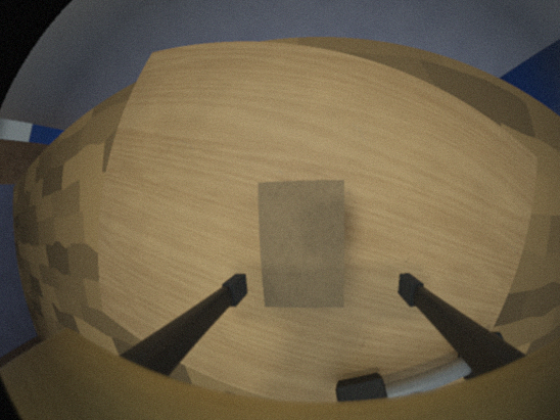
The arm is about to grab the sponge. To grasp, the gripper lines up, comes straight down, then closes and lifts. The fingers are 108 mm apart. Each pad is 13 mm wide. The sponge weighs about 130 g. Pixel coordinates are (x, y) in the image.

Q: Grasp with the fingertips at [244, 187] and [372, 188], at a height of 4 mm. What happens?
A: It's held firmly, and lifts cleanly.
